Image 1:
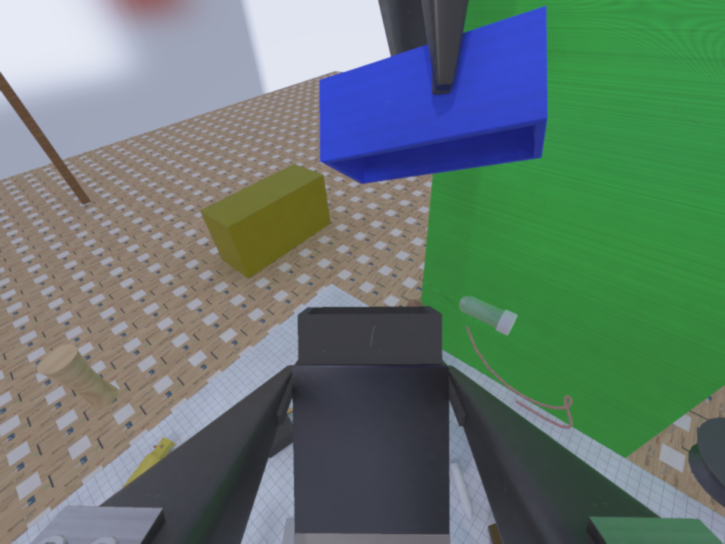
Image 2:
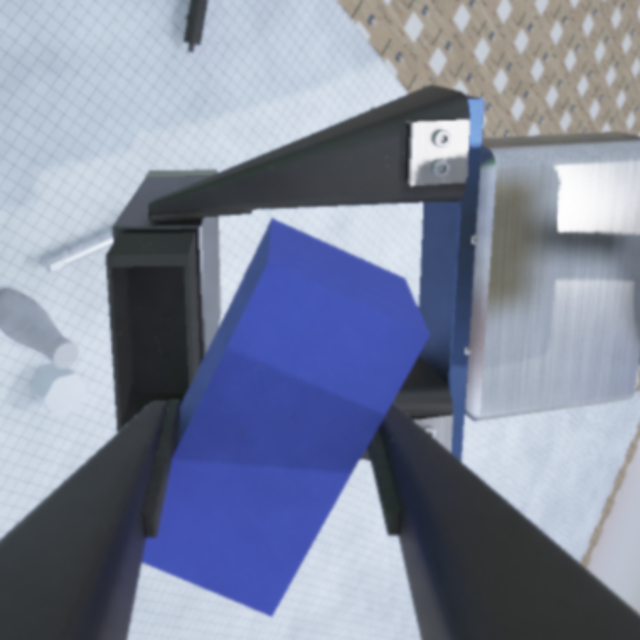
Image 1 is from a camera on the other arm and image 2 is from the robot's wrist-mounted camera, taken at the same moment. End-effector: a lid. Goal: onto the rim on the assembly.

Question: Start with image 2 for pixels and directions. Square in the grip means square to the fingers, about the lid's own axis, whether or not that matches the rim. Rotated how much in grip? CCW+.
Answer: -26°
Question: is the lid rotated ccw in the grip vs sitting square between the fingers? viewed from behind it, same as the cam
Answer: no
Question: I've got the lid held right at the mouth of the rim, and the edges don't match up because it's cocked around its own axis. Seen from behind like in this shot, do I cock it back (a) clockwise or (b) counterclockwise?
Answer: b
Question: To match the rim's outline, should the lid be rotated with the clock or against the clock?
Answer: against
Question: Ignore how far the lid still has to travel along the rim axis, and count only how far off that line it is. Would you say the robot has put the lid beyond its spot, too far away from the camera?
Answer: No
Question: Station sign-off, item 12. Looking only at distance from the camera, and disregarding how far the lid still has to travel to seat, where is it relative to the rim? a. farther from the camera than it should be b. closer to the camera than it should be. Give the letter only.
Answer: b
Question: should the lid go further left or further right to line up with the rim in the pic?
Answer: further left
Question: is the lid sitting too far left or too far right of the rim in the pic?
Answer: too far right
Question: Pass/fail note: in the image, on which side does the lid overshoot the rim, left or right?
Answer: Right
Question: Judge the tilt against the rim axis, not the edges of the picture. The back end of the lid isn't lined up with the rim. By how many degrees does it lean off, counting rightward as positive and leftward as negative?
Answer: -2°
